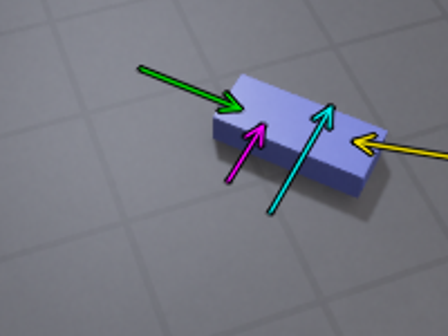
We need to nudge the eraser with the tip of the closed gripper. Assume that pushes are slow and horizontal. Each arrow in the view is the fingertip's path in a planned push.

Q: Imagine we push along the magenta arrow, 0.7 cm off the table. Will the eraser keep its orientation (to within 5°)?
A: No.
